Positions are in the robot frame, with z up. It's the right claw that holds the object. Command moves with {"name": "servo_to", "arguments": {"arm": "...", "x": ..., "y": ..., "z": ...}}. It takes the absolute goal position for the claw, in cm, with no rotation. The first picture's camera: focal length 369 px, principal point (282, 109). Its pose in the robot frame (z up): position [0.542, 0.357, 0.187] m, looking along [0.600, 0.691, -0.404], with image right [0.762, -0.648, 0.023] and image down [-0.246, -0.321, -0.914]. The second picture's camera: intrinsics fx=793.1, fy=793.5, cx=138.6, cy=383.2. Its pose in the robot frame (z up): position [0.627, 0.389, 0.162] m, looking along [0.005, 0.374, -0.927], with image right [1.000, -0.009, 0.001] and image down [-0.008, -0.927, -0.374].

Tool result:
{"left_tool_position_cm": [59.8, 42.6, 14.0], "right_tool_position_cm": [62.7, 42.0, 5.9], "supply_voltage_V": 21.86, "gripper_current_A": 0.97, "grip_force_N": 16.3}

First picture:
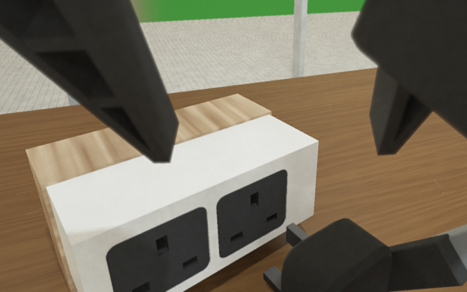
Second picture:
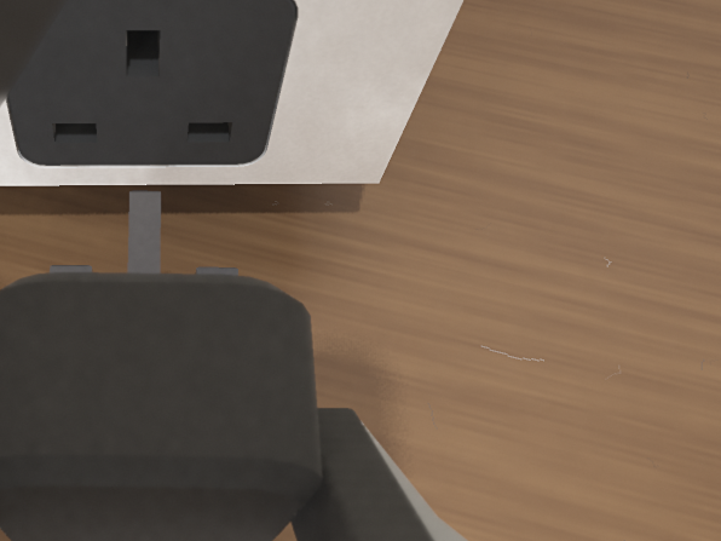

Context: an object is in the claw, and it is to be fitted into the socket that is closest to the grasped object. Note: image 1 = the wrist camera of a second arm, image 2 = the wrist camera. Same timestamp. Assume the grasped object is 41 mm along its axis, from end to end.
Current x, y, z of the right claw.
[62.7, 42.0, 5.9]
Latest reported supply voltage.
21.86 V
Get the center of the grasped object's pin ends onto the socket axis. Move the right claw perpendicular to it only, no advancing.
{"name": "servo_to", "arguments": {"arm": "right", "x": 62.7, "y": 42.0, "z": 6.0}}
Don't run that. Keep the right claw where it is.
{"name": "servo_to", "arguments": {"arm": "right", "x": 62.7, "y": 42.0, "z": 5.9}}
